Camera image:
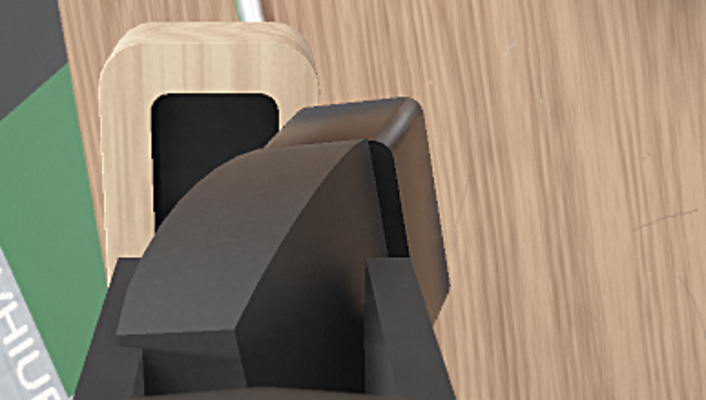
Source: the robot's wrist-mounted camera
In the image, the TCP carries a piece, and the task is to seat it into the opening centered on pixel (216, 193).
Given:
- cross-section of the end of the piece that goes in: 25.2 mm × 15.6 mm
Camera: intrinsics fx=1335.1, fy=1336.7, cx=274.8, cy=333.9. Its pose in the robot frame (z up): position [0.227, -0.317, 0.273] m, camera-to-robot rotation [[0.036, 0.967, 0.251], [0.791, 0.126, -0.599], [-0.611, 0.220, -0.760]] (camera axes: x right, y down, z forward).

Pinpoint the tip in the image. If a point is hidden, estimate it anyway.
(374, 202)

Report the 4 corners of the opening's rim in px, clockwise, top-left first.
(149, 93), (279, 93), (278, 287), (156, 288)

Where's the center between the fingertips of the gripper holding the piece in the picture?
(264, 324)

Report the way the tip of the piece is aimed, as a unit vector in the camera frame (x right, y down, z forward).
[0.30, -0.44, 0.85]

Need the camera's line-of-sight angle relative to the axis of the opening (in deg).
16°

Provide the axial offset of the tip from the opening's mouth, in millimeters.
15 mm

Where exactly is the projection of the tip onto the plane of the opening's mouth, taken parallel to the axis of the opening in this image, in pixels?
(365, 170)

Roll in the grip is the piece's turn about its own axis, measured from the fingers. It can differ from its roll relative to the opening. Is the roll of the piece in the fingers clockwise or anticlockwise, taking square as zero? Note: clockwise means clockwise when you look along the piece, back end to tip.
Anticlockwise

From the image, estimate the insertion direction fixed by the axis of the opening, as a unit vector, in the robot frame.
[-0.12, -0.61, -0.78]

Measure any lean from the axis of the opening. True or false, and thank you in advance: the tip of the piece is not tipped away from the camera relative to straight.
True

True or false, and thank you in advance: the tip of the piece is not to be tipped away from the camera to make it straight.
False

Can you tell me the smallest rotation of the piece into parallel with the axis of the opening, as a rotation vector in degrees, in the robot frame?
[-18, -3, 5]

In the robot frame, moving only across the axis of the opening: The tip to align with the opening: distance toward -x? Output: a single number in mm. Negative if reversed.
-2

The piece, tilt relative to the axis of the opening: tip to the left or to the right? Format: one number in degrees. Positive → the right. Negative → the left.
+18

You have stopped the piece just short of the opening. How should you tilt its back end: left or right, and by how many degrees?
Right, 18°

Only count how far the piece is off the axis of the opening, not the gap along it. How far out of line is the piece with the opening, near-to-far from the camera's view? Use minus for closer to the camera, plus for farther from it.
-1 mm

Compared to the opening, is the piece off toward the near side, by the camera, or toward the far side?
Toward the near side, 1 mm.

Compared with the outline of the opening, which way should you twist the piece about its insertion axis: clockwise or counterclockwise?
Twist it clockwise.

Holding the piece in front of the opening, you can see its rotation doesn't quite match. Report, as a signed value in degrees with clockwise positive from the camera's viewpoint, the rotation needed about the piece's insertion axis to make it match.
+11 degrees
